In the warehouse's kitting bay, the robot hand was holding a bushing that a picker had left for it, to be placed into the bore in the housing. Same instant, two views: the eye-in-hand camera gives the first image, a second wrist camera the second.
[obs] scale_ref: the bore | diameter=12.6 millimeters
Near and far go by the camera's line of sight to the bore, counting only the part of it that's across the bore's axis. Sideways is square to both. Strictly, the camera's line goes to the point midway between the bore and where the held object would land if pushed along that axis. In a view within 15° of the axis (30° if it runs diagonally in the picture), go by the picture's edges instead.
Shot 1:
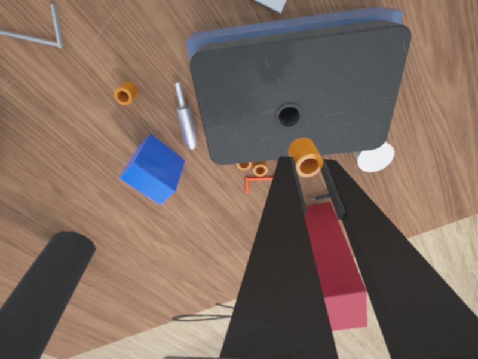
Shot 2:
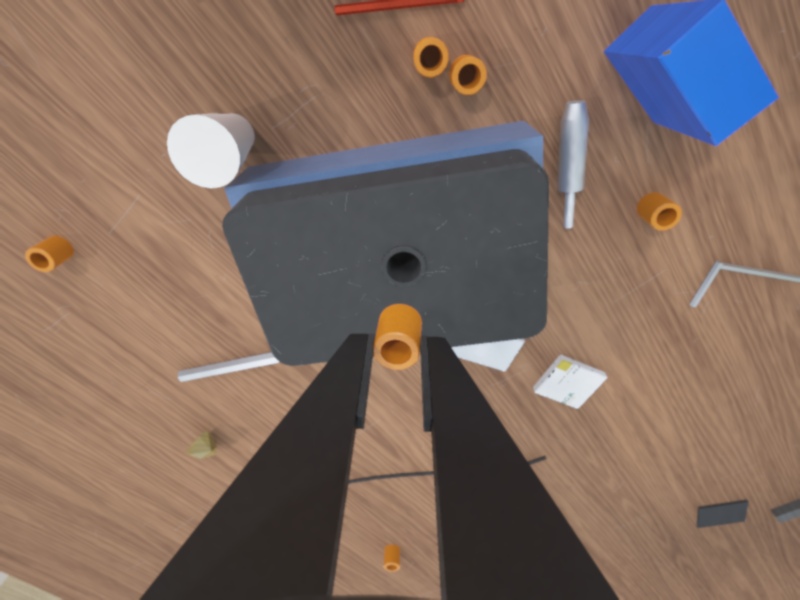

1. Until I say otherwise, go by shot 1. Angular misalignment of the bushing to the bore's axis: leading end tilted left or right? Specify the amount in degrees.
3 degrees left

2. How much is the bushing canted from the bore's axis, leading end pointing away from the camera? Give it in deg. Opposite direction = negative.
-2

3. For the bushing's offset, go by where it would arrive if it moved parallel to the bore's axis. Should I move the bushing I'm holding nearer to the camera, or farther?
I should move it nearer.

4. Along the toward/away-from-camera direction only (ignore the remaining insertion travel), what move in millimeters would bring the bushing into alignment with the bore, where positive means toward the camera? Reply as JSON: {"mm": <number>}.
{"mm": 1}
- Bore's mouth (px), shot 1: (289, 117)
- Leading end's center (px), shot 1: (301, 149)
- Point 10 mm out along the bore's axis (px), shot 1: (291, 124)
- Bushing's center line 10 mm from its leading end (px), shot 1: (306, 160)
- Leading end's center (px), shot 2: (400, 322)
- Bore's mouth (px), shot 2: (403, 267)
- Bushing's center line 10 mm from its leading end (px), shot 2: (397, 342)
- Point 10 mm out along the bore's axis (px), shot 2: (403, 281)
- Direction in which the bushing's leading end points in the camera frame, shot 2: [0.08, -0.52, 0.85]
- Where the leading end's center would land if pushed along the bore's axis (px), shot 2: (401, 266)
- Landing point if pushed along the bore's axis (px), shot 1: (290, 118)

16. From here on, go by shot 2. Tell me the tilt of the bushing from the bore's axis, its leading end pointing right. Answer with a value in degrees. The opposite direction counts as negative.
4

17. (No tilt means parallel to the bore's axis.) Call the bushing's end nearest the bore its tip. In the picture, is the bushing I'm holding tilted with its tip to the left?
No
